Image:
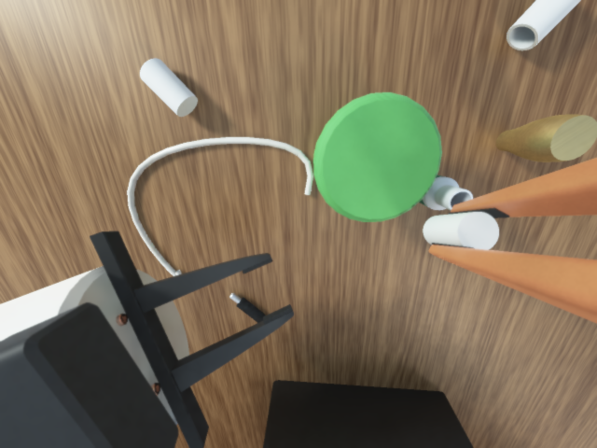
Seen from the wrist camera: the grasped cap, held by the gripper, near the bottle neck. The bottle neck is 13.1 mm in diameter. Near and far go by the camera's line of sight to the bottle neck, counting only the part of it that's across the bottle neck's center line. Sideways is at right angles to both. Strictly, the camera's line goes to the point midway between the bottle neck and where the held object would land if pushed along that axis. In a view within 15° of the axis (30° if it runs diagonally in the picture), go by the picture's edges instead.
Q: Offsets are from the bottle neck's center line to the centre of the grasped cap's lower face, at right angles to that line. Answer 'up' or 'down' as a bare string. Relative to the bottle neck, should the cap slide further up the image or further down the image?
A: up

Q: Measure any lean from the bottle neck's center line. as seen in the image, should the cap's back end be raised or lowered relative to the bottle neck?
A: it should be lowered.

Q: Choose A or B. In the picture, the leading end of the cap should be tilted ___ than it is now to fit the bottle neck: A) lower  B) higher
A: B

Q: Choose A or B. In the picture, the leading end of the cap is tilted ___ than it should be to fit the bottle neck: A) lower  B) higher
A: A

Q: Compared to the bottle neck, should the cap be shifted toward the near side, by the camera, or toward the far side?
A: Toward the far side, 2.7 mm.
